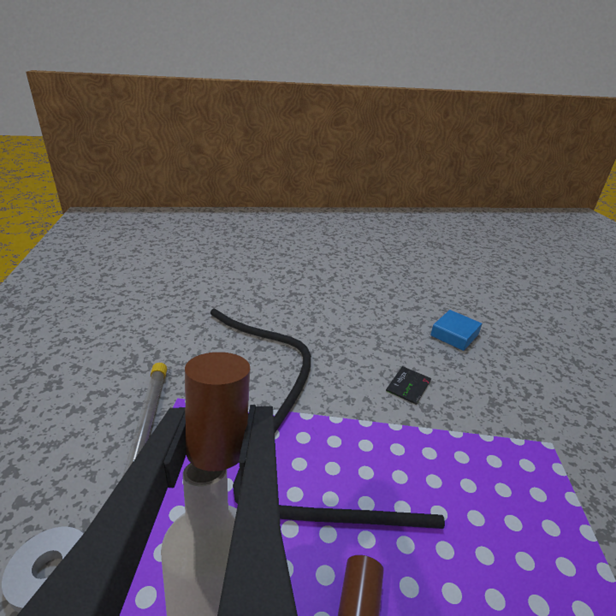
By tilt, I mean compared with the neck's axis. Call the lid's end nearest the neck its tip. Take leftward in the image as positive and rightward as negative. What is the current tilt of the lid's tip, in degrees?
3°
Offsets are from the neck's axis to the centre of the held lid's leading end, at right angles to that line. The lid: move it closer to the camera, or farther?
Farther
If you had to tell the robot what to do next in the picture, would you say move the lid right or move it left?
I'd say move it left.
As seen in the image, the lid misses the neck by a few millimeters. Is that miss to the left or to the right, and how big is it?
To the right, 3.7 mm
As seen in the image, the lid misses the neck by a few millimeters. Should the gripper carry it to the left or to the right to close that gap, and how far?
To the left, 3.7 mm
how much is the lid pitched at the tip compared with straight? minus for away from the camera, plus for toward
-5°
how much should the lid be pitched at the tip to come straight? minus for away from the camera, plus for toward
+5°
